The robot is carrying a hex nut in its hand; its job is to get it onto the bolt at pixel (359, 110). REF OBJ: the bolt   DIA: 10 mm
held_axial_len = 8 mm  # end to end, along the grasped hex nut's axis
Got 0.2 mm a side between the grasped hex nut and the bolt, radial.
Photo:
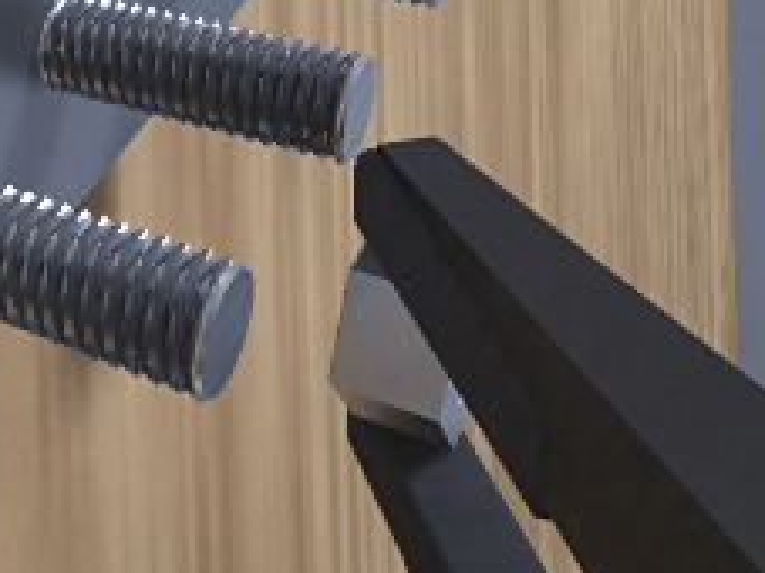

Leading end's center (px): (367, 307)
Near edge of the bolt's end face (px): (348, 102)
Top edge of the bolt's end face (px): (374, 55)
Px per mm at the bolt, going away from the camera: 2.7
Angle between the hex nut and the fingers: 51.0 degrees
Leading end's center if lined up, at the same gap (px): (410, 122)
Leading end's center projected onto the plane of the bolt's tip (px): (318, 291)
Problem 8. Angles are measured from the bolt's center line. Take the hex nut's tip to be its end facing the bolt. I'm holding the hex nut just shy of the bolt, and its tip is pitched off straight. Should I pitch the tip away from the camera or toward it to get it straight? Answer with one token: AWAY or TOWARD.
TOWARD
